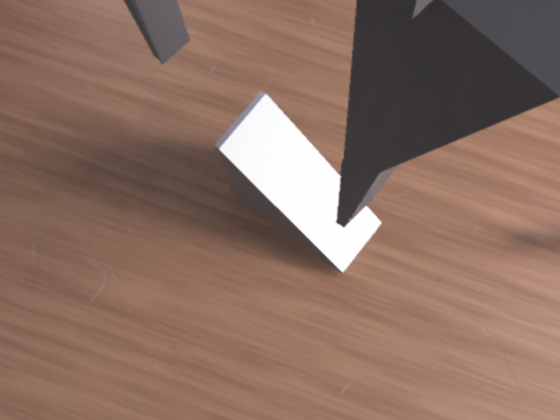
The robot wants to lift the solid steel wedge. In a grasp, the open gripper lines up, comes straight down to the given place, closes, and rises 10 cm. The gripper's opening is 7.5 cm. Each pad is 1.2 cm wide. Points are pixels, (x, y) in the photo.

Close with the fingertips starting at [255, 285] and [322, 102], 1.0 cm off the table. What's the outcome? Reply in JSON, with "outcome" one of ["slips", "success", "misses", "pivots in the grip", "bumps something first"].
{"outcome": "success"}
